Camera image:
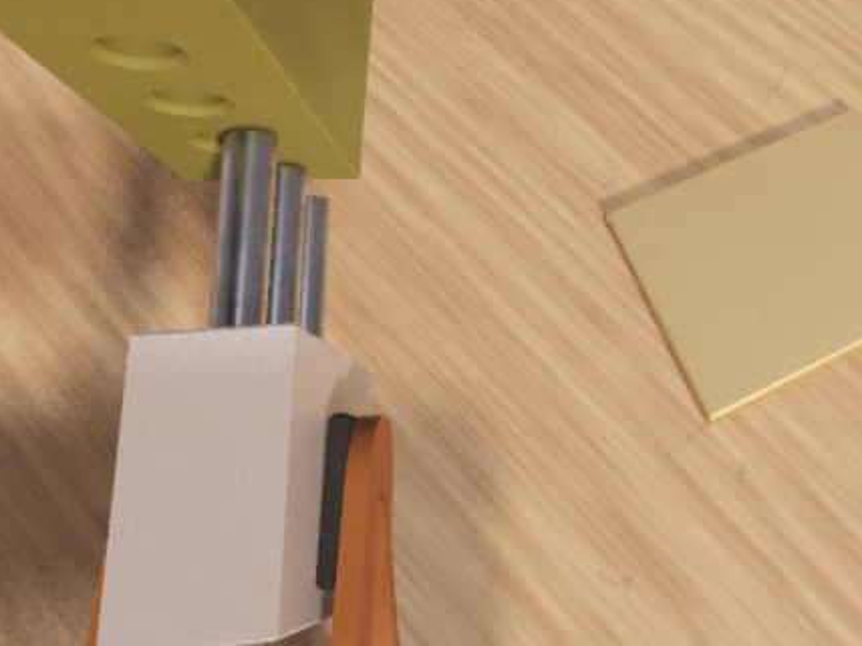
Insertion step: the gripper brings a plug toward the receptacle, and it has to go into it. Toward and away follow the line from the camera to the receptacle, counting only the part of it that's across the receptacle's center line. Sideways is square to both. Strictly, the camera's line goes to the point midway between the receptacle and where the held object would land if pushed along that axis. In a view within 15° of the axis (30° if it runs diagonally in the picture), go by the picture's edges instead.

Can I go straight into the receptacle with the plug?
Not yet. Move the plug 9 mm to the left and 18 mm toward the viewer. Then push it straight in.
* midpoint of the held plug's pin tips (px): [283, 172]
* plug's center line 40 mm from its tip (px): [256, 589]
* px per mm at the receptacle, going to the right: 12.7
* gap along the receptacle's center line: 1 mm
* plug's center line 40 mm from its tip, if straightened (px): [241, 590]
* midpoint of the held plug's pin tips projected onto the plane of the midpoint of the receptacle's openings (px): [284, 164]
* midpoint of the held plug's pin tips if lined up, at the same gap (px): [186, 112]
